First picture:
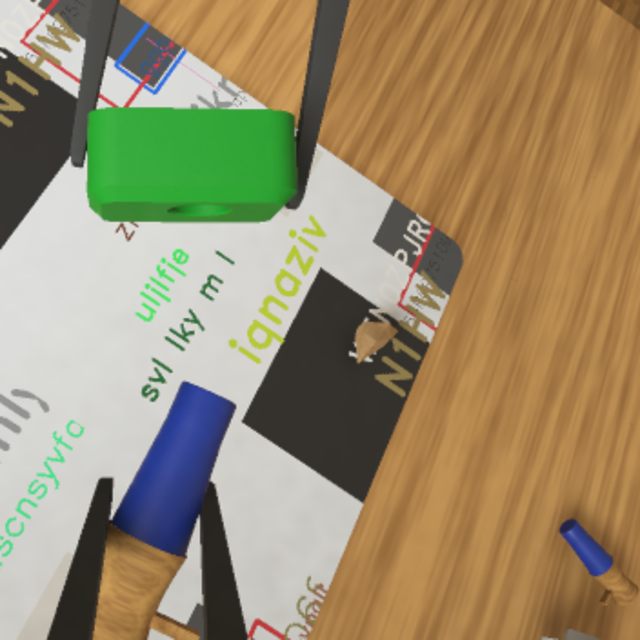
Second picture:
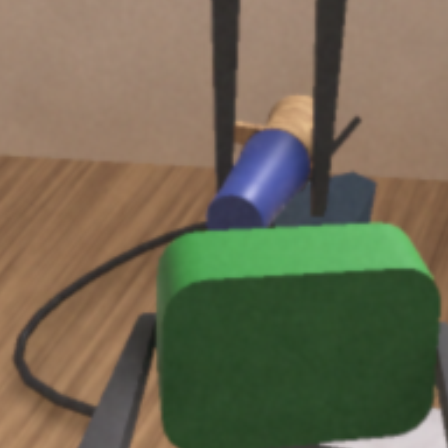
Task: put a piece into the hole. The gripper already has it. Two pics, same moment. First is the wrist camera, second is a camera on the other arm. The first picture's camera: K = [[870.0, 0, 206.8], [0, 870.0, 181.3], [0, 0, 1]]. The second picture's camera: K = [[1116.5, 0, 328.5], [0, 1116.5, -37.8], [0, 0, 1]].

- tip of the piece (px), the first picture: (209, 392)
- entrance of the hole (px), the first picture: (199, 210)
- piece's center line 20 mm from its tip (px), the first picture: (162, 503)
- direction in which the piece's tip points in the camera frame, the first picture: [0.40, -0.88, 0.27]
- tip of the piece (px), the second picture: (234, 222)
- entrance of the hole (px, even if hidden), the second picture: (273, 285)
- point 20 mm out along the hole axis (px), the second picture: (255, 225)
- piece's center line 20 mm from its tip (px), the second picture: (267, 175)
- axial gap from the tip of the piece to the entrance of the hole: 32 mm
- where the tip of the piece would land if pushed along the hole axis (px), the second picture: (260, 317)
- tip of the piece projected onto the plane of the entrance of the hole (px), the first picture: (207, 215)
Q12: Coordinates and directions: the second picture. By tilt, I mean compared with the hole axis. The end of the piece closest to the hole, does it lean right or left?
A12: It leans left.
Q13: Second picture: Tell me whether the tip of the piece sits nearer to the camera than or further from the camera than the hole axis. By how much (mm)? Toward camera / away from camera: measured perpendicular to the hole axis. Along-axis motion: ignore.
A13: 4 mm further
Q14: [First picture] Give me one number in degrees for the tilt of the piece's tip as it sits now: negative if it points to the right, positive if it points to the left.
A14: -24°
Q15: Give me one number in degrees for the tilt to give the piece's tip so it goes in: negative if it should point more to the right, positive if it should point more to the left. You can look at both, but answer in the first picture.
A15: +24°
